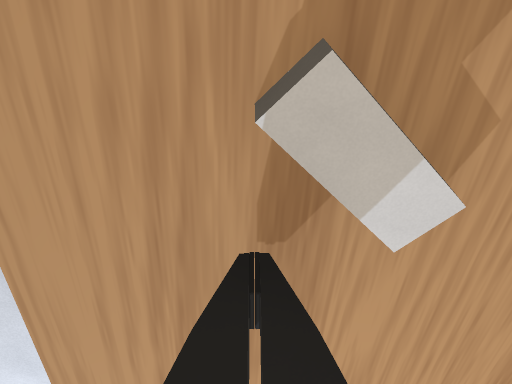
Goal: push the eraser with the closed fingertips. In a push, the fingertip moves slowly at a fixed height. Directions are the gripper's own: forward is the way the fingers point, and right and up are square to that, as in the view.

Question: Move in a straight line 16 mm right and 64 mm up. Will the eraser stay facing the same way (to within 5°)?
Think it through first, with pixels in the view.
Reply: The push goes from [254, 269] to [321, 67].
In the view, it goes mostly up.
The center of mass is at [362, 156].
The push's line passes left of the center of mass.
Pushing up, left of the center of mass, turns it clockwise.
Answer: No
